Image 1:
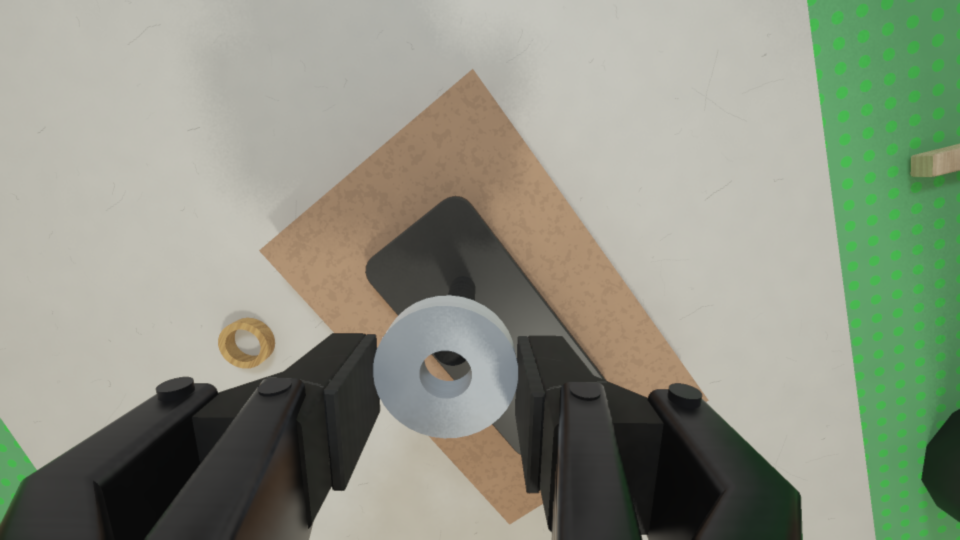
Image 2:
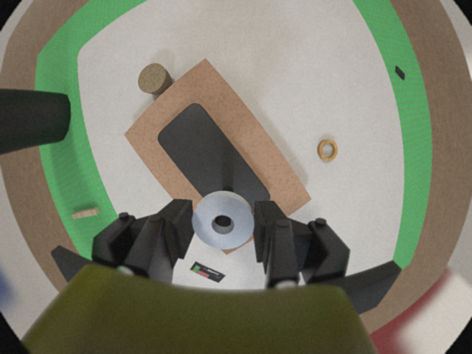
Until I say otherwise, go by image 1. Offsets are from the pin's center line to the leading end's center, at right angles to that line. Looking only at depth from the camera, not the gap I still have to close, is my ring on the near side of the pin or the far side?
It's on the far side.
